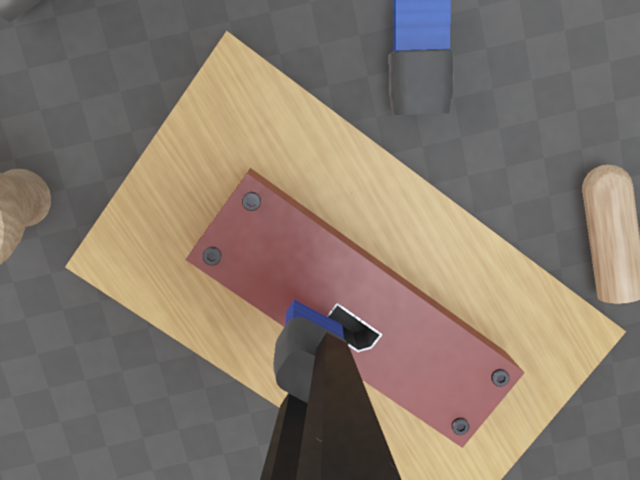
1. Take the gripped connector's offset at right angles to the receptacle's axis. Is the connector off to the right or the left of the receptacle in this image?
The left
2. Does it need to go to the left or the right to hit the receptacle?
right
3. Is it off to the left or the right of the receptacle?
left
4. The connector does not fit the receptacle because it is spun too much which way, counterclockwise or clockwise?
counterclockwise
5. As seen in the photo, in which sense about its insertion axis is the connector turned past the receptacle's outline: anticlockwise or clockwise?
anticlockwise
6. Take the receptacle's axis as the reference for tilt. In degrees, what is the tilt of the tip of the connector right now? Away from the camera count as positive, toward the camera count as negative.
-4°
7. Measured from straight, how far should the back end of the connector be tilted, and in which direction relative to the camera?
4°, toward the camera
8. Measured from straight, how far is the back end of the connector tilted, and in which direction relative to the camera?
4°, away from the camera
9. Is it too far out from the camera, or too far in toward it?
Too far in toward the camera, 7.0 mm.
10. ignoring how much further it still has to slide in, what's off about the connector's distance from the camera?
it's too close
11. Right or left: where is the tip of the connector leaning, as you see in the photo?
right
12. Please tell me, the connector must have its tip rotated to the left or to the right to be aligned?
To the left.
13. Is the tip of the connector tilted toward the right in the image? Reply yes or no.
yes
